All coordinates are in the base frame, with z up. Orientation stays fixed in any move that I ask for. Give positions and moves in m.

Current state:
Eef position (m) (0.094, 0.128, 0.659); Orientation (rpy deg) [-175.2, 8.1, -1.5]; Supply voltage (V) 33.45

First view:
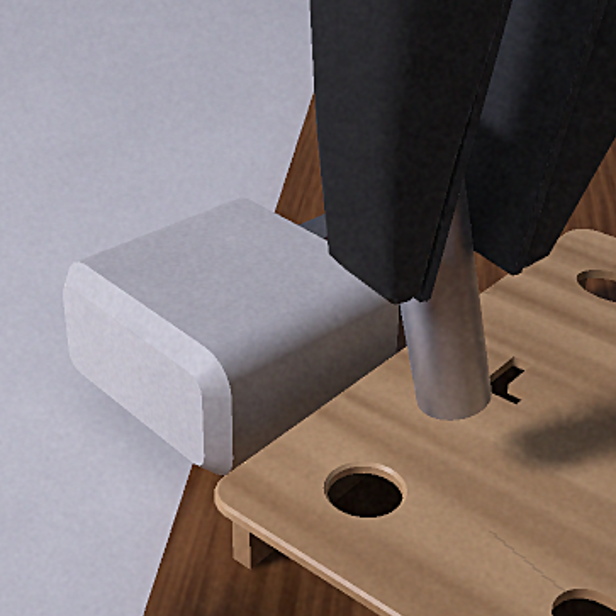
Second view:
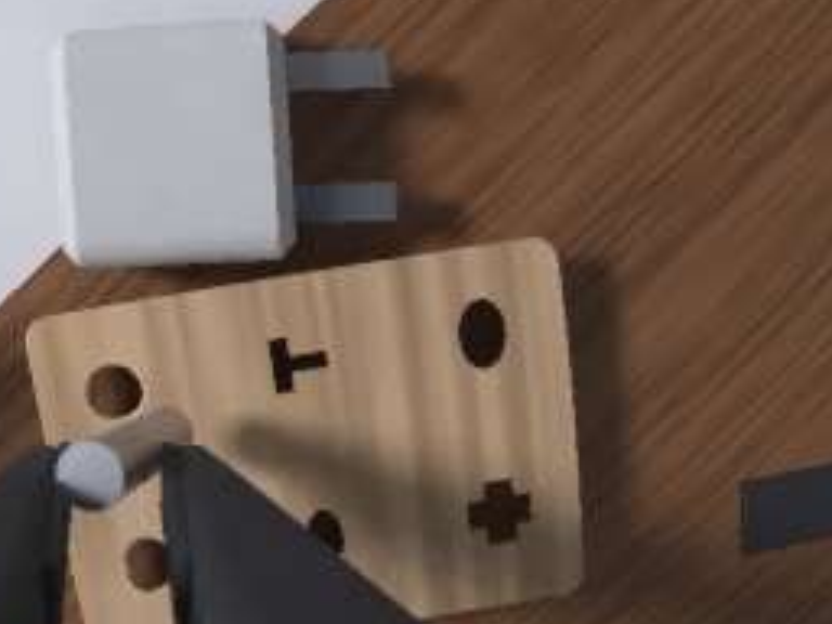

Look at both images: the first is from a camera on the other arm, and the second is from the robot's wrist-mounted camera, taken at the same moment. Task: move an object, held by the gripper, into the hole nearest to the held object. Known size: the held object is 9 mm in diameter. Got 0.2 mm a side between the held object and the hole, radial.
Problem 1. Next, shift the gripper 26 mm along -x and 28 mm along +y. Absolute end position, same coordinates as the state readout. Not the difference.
(0.068, 0.156, 0.659)
